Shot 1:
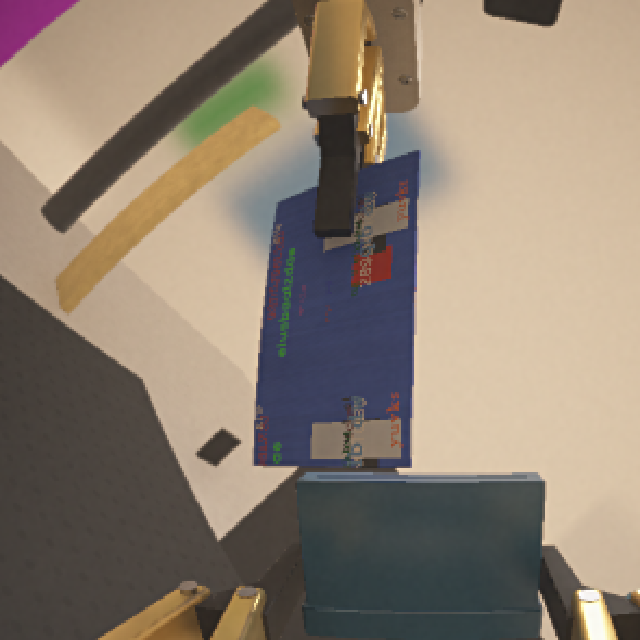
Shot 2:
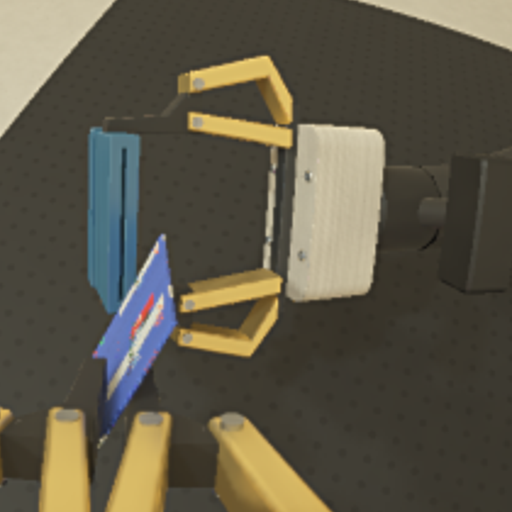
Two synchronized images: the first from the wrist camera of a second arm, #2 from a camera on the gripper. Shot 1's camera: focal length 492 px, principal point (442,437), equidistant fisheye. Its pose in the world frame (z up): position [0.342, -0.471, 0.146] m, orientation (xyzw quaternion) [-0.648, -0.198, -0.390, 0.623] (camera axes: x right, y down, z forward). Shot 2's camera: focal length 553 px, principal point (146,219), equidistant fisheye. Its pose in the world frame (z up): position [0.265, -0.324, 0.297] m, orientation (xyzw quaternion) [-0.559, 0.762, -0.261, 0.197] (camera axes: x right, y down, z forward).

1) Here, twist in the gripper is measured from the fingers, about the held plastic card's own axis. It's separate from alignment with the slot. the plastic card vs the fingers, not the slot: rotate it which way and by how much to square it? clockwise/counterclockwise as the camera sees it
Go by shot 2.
counterclockwise, 27°

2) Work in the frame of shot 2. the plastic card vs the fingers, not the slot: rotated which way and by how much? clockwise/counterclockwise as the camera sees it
clockwise, 27°

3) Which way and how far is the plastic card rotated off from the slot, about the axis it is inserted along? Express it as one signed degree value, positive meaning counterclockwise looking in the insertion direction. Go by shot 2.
-27°

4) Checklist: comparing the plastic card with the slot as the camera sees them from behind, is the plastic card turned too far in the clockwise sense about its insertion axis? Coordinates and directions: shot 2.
Yes

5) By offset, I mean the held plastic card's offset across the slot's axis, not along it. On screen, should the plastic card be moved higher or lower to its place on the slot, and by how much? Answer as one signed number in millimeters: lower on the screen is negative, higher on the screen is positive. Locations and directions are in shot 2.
+25.5 mm

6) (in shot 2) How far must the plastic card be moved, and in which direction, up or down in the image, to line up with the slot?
25.5 mm up
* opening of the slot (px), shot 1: (420,477)
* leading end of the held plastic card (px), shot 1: (322,467)
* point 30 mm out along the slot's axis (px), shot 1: (419,359)
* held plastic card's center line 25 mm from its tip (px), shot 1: (325,371)
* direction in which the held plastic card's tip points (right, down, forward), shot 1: [-0.01, 1.00, -0.08]
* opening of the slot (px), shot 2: (123,227)
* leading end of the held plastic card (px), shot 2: (126,299)
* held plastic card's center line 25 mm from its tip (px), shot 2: (123,324)
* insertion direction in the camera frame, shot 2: [-0.22, -0.19, 0.96]
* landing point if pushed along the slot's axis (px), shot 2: (124,296)
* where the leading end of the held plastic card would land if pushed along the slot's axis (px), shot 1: (322,477)

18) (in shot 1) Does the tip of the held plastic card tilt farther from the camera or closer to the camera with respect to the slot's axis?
closer

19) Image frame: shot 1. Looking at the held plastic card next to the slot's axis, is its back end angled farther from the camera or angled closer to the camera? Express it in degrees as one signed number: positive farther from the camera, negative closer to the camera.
13
